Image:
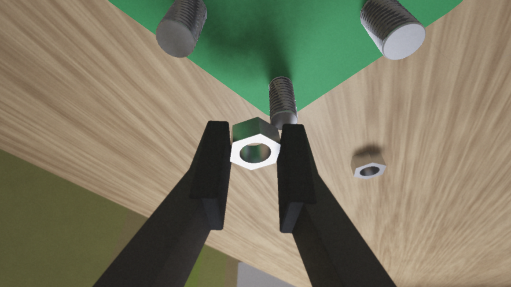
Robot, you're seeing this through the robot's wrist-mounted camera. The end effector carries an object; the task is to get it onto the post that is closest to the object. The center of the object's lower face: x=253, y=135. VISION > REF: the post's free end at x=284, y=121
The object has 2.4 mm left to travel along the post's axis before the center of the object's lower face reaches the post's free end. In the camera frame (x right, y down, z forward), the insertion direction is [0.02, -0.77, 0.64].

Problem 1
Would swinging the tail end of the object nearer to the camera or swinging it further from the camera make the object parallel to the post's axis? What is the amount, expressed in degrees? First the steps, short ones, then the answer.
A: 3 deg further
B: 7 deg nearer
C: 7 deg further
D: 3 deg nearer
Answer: Leading end at x=253, y=135
10 mm back along its center line: x=255, y=153
If it were straight, that would be at x=252, y=154
The difference has a component of 0.9 px nearer to the camera
At about 1.47 px/mm, that's 0.9 / 1.47 = 0.6 mm
Its tail end leans asin(0.6 / 10) = 3° that way, so its leading end points further from the camera
=> A
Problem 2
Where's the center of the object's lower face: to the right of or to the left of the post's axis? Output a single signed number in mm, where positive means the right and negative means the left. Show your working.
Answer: Leading end at x=253, y=135, post at x=284, y=121
Gap along the axis ≈ 2.4 mm
Pushed straight on, it lands at x=253, y=131
Its miss has a component of 30.8 px to the left
Scale that way ≈ 2.34 px/mm
Offset = 30.8 / 2.34 = 13.2 mm
=> -13.2
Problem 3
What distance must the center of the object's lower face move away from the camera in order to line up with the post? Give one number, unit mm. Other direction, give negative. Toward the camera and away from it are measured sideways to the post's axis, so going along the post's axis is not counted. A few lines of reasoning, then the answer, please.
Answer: Leading end at x=253, y=135, post at x=284, y=121
Gap along the axis ≈ 2.4 mm
Pushed straight on, it lands at x=253, y=131
Its miss has a component of 8.9 px further from the camera
Scale that way ≈ 1.59 px/mm
Offset = 8.9 / 1.59 = 5.6 mm
=> -5.6
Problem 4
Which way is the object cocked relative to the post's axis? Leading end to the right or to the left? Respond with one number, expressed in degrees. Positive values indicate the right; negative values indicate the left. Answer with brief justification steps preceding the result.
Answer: Leading end at x=253, y=135
10 mm back along its center line: x=255, y=153
If it were straight, that would be at x=252, y=154
The difference has a component of 2.6 px to the right
At about 2.47 px/mm, that's 2.6 / 2.47 = 1.1 mm
Its tail end leans asin(1.1 / 10) = 6° that way, so its leading end points to the left
=> -6
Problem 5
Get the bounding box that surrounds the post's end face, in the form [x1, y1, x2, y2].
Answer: [270, 111, 297, 130]
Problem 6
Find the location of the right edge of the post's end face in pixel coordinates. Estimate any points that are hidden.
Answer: x=297, y=121
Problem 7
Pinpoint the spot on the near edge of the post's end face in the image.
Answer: x=284, y=111
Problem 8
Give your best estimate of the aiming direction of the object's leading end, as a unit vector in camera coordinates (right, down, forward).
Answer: [-0.08, -0.72, 0.69]
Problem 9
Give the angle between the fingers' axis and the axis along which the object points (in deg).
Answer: 7 deg
